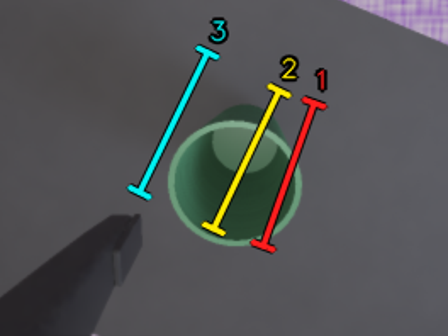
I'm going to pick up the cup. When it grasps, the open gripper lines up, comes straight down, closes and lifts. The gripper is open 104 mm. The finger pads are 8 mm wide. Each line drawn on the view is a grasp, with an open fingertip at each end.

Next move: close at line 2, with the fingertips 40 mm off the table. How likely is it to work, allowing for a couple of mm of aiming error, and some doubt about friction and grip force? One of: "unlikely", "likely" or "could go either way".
likely
